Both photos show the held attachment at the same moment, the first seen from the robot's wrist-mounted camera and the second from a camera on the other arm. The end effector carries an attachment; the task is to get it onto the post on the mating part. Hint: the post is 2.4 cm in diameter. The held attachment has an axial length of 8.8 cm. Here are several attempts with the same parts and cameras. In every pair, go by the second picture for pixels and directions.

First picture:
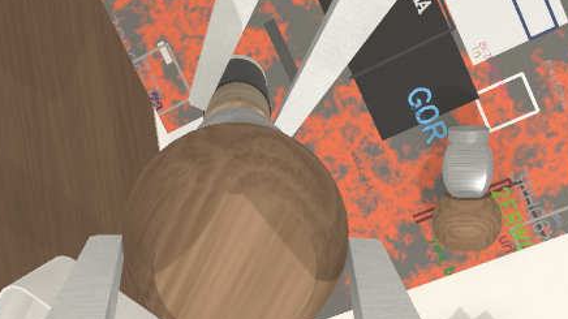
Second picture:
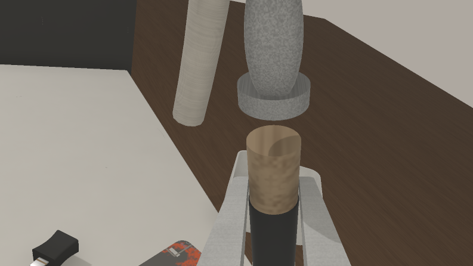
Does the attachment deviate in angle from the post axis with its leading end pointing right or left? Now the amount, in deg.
0 degrees

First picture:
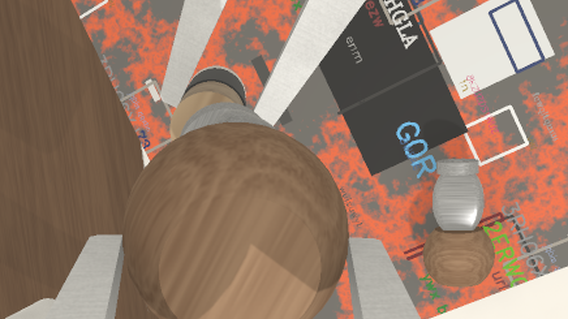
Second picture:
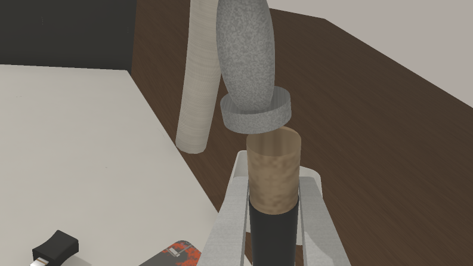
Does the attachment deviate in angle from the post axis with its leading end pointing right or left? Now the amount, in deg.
Right, 5 degrees

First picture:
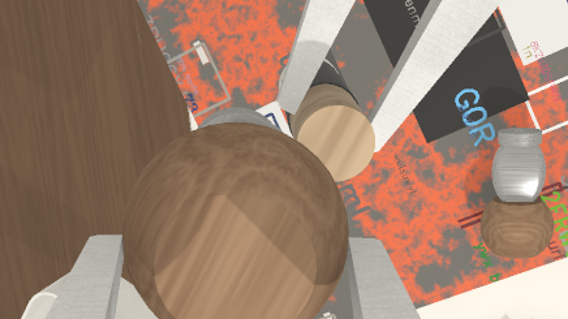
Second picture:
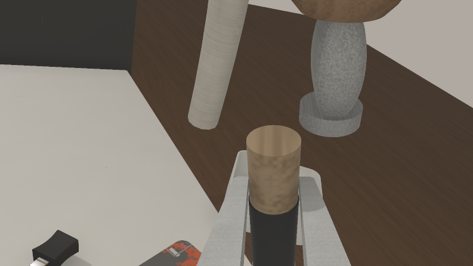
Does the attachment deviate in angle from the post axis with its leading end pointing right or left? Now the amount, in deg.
0 degrees

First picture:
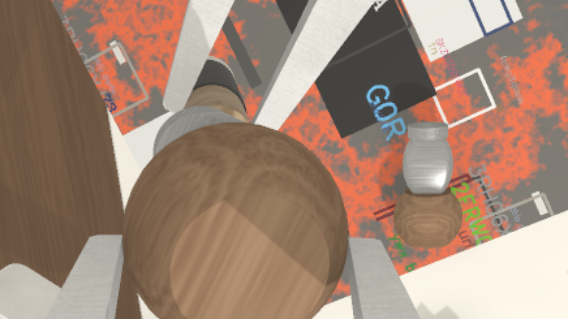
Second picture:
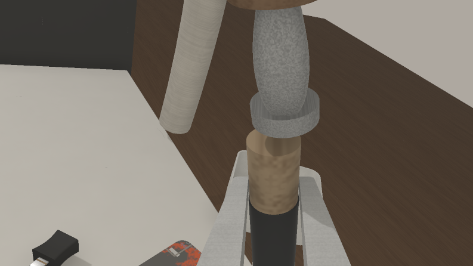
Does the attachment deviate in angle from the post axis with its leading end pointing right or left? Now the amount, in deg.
Right, 5 degrees

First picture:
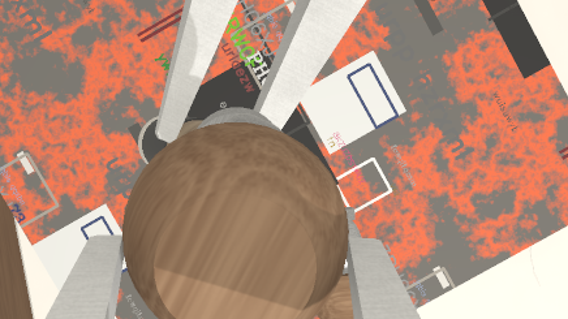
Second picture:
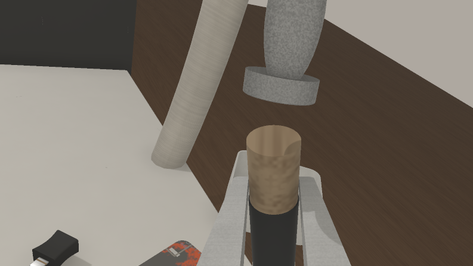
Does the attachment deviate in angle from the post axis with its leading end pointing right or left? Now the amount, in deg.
Left, 9 degrees
